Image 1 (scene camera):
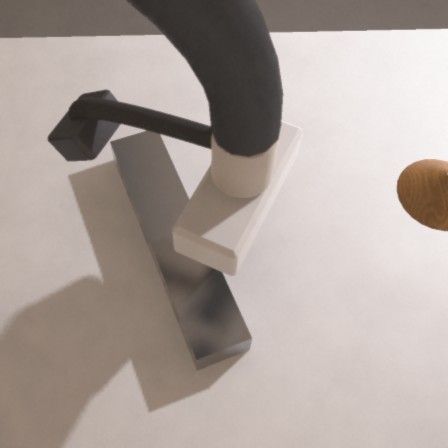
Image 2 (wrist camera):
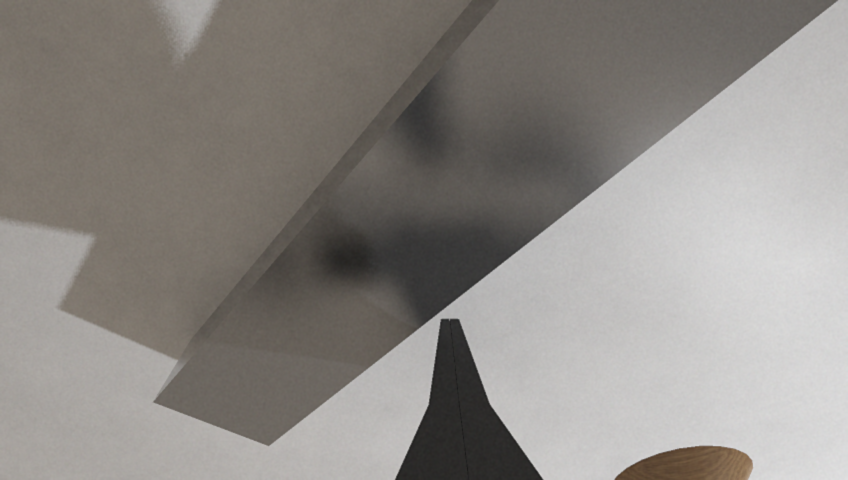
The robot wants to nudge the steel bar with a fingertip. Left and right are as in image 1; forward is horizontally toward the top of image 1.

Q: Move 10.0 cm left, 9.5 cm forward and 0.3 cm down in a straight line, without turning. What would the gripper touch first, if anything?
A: The steel bar
